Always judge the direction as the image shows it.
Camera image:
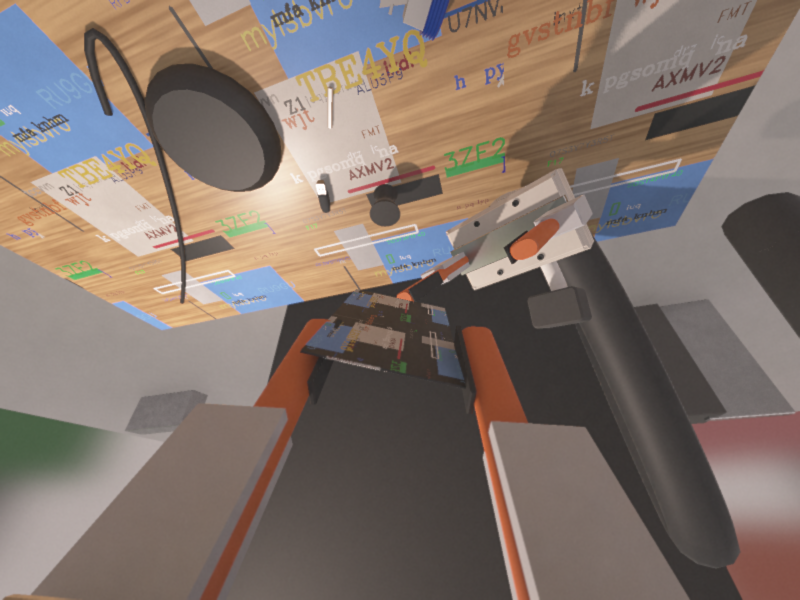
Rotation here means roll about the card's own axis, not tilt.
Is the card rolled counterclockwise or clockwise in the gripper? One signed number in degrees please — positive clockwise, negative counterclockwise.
+9.8
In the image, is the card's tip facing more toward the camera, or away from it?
away
